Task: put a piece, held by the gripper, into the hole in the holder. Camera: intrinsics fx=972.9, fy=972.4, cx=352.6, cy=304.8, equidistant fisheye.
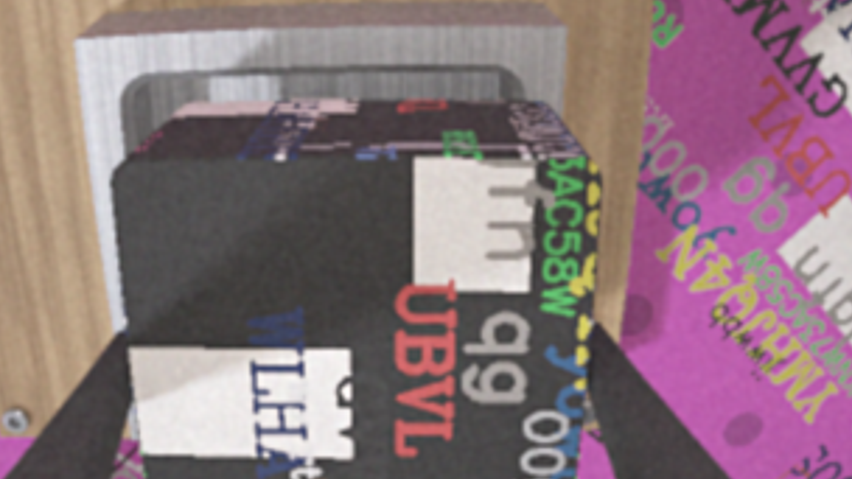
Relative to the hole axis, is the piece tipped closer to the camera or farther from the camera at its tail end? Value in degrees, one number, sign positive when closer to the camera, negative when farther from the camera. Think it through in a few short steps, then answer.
Leading end at (366, 279)
30 mm back along its center line: (358, 358)
If it were straight, that would be at (370, 380)
The difference has a component of 21.0 px closer to the camera
At about 6.21 px/mm, that's 21.0 / 6.21 = 3.4 mm
Its tail end leans asin(3.4 / 30) = 7° that way, so its leading end points farther from the camera
So: +7
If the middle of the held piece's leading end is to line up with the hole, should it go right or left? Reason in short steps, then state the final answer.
Leading end at (366, 279), hole at (325, 253)
Gap along the axis ≈ 6.5 mm
Pushed straight in, it lands at (366, 261)
Its miss has a component of 40.1 px right
Scale that way ≈ 5.93 px/mm
Offset = 40.1 / 5.93 = 6.8 mm
So: Left
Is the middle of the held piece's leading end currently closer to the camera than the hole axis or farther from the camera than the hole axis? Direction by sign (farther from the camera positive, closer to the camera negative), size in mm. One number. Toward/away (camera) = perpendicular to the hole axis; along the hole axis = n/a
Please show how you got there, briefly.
Leading end at (366, 279), hole at (325, 253)
Gap along the axis ≈ 6.5 mm
Pushed straight in, it lands at (366, 261)
Its miss has a component of 8.0 px farther from the camera
Scale that way ≈ 5.32 px/mm
Offset = 8.0 / 5.32 = 1.5 mm
So: +1.5
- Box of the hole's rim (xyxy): [127, 75, 515, 405]
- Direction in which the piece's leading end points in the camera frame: [0.05, -0.38, 0.92]
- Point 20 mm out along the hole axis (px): (323, 311)
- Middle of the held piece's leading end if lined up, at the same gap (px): (325, 270)
